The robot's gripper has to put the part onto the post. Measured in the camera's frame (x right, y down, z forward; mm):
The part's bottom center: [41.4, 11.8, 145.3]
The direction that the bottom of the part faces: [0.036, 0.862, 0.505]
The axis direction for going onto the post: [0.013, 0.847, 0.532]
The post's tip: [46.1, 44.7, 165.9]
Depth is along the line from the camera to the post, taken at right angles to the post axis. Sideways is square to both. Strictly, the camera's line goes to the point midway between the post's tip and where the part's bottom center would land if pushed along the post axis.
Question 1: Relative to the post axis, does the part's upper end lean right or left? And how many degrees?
Left, 2 degrees
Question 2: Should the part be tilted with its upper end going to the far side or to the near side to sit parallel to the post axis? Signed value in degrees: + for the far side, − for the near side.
-1
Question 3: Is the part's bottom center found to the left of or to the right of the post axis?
Left
